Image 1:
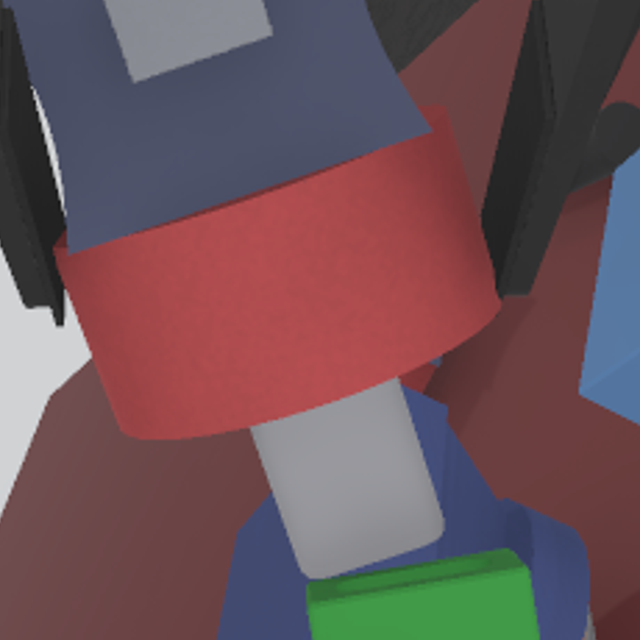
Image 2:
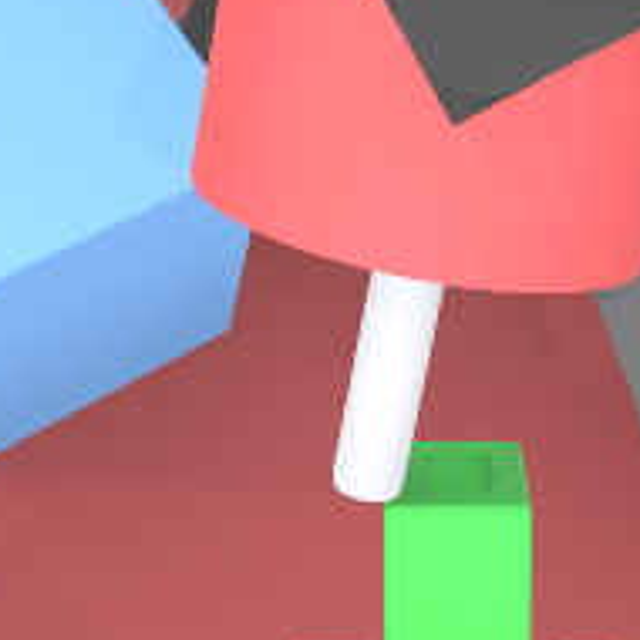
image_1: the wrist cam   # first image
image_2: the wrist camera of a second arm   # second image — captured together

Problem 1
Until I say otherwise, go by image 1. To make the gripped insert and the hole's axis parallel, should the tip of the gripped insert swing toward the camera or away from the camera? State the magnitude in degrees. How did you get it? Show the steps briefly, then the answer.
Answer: If it were straight, the gripped insert would be seen about 80° from end-on
It's seen about 68° from end-on
Its rear end leans 80 - 68 = 12° toward the camera, so its tip points away from the camera
Answer: toward, 12 deg
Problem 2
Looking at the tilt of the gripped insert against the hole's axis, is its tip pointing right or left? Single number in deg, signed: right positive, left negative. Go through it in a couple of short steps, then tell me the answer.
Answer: Tip at [374, 552]
50 mm back along its center line: [201, 40]
If it were straight, that would be at [286, 27]
The difference has a component of 82.4 px left
At about 11.18 px/mm, that's 82.4 / 11.18 = 7.4 mm
Its rear end leans asin(7.4 / 50) = 9° that way, so its tip points right
Answer: 9
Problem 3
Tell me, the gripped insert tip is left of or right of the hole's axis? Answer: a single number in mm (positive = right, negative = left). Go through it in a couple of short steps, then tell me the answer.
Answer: Tip at [374, 552], hole at [412, 574]
Gap along the axis ≈ 1.5 mm
Pushed straight in, it lands at [376, 567]
Its miss has a component of 34.3 px left
Scale that way ≈ 10.61 px/mm
Offset = 34.3 / 10.61 = 3.2 mm
Answer: -3.2
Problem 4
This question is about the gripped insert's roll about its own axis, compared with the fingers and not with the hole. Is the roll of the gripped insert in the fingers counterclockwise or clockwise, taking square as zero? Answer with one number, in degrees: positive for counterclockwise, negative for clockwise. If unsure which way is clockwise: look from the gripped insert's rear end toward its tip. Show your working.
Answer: Across its tip, its midline runs from [307, 574] to [442, 529]
Square in the fingers, that would run from [307, 573] to [442, 530]
So it's rolled about 1° counterclockwise
Answer: 1
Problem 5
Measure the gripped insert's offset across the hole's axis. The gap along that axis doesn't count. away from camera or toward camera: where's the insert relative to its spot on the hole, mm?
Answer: away from camera, 6.4 mm
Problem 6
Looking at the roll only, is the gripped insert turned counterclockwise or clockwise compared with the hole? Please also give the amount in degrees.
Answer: 0 deg
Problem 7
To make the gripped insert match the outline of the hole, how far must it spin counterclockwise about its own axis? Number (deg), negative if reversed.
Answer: 0
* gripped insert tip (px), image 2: [371, 461]
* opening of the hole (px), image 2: [457, 470]
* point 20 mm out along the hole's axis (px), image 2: [457, 216]
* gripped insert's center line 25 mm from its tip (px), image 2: [434, 146]
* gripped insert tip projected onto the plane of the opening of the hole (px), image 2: [371, 480]
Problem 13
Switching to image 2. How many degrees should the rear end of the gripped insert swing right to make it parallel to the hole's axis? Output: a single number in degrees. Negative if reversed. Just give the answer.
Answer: -11
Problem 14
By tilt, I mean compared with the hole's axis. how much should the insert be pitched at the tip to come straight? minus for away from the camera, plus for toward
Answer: +9°
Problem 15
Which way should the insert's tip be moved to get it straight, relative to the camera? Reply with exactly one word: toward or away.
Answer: toward
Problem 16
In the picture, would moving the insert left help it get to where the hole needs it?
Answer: No
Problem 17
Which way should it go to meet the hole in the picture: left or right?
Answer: Right
